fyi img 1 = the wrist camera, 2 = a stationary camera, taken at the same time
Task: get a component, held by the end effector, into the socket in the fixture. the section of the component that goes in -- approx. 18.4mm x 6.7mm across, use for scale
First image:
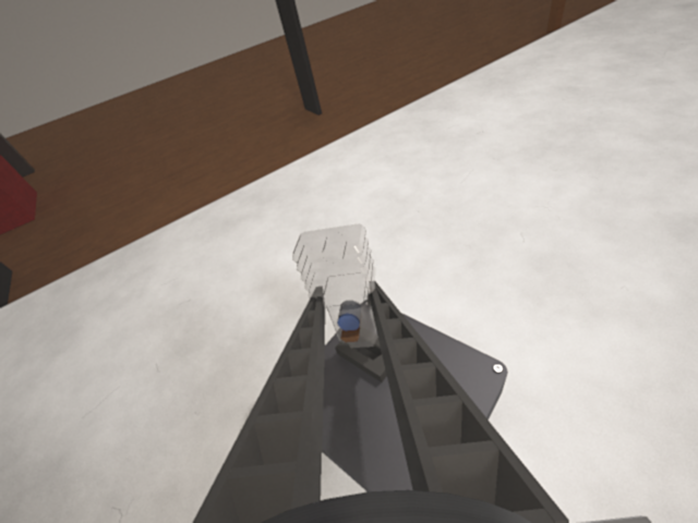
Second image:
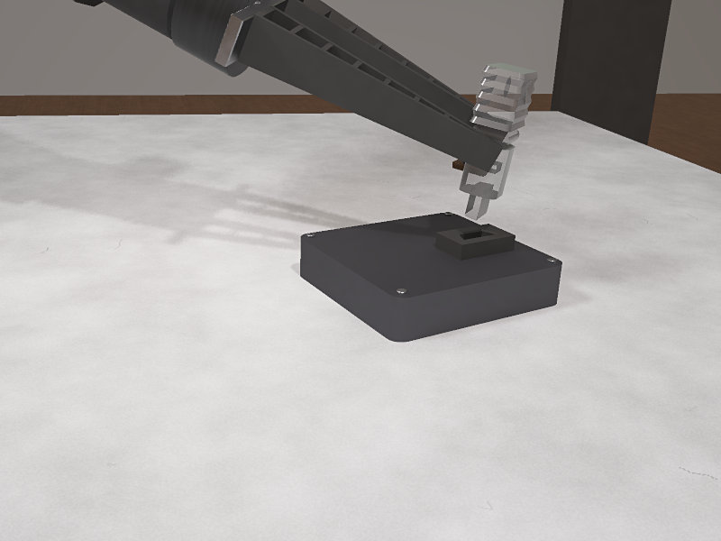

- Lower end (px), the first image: (362, 342)
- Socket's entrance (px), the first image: (367, 348)
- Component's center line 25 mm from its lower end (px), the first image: (352, 311)
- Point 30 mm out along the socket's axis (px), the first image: (358, 318)
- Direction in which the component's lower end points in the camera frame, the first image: [0.23, 0.77, 0.59]
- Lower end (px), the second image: (474, 215)
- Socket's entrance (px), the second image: (475, 233)
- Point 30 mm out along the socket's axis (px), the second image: (481, 174)
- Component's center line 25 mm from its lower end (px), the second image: (487, 165)
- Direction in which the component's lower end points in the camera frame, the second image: [-0.19, 0.92, 0.36]
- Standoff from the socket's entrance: 9.0 mm
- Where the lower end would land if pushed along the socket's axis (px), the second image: (473, 232)
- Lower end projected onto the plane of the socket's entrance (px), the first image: (364, 350)
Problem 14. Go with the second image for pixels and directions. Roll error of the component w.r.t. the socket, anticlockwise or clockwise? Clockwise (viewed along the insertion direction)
Anticlockwise
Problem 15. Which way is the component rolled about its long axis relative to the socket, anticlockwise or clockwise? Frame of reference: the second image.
Anticlockwise
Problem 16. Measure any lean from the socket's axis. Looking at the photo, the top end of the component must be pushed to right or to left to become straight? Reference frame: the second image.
left
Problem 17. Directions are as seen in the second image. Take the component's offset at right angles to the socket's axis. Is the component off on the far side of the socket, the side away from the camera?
Yes
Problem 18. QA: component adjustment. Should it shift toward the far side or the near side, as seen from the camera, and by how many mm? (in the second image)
Near side, 1.7 mm
